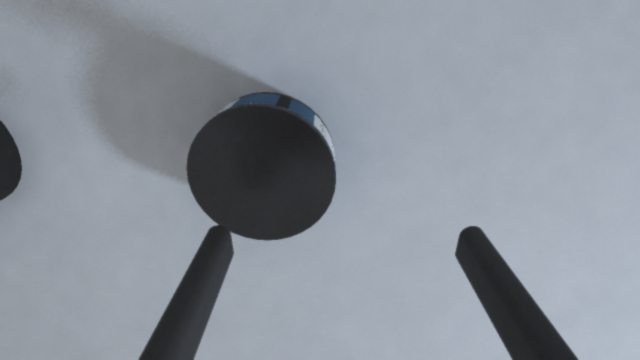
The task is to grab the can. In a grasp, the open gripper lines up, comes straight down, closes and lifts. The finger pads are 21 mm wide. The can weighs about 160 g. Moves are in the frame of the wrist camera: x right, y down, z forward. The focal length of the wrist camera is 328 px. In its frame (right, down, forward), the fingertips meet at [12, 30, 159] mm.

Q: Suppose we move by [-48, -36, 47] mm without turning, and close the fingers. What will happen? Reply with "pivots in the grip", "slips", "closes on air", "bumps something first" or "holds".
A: holds
